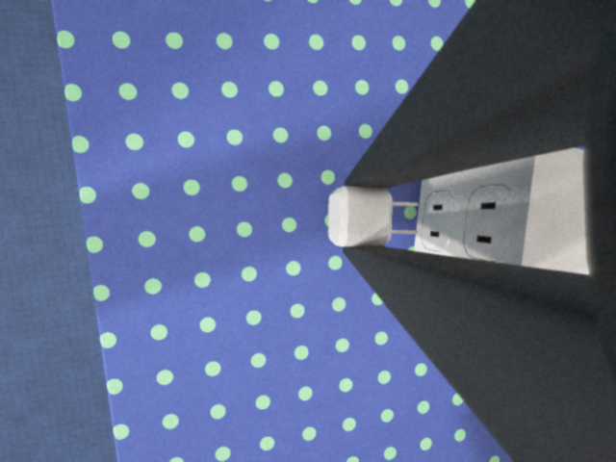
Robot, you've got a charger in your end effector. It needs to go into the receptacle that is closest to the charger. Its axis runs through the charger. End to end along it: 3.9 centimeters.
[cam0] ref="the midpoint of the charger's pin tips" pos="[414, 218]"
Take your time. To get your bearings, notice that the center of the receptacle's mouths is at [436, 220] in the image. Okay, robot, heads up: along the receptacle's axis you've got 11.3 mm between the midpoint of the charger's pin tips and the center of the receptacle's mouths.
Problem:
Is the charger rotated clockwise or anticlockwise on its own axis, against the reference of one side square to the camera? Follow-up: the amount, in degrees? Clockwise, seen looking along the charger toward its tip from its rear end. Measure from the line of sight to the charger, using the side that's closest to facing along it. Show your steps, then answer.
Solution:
Across its tip, its midline runs from [414, 233] to [414, 203]
Square to the camera, that would run from [414, 233] to [415, 203]
So it's rolled about 2° anticlockwise
Final answer: 2 degrees anticlockwise
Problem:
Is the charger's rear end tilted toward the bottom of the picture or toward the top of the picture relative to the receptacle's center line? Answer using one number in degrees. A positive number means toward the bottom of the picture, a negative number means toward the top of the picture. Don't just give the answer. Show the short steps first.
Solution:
Tip at [414, 218]
30 mm back along its center line: [353, 217]
If it were straight, that would be at [353, 211]
The difference has a component of 5.3 px toward the bottom of the picture
At about 2.24 px/mm, that's 5.3 / 2.24 = 2.4 mm
Its rear end leans asin(2.4 / 30) = 5° that way, so its tip points toward the top of the picture
Final answer: 5
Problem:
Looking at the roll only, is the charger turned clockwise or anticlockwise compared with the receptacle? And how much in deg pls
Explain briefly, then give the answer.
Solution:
Across its tip, its midline runs from [414, 233] to [414, 203]
Matched to the receptacle, that would run from [414, 233] to [415, 203]
So it's rolled about 2° anticlockwise
Final answer: 2 degrees anticlockwise
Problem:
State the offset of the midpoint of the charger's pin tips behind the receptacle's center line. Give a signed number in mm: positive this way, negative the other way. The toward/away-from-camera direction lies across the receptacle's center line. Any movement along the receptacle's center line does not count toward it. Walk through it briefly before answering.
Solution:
Tip at [414, 218], receptacle at [436, 220]
Gap along the axis ≈ 11.3 mm
Pushed straight in, it lands at [436, 220]
Its miss has a component of 0.0 px toward the viewer
Scale that way ≈ 1.25 px/mm
Offset = 0.0 / 1.25 = 0.0 mm
Final answer: 0.0
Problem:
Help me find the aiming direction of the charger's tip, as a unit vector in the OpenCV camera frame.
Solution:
[0.98, 0.01, 0.20]
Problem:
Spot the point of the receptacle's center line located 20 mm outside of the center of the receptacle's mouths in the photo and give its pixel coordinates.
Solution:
[397, 216]
